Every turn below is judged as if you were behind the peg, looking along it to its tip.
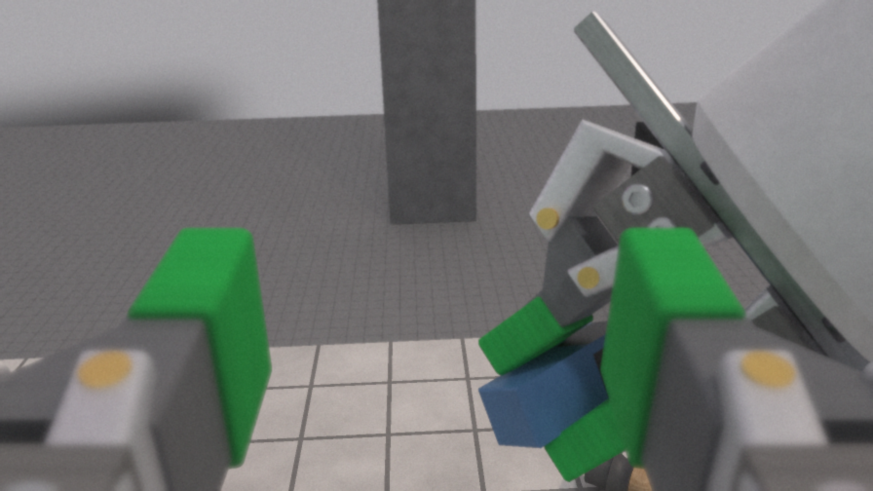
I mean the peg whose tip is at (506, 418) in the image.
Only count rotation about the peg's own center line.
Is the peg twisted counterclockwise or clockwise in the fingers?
counterclockwise
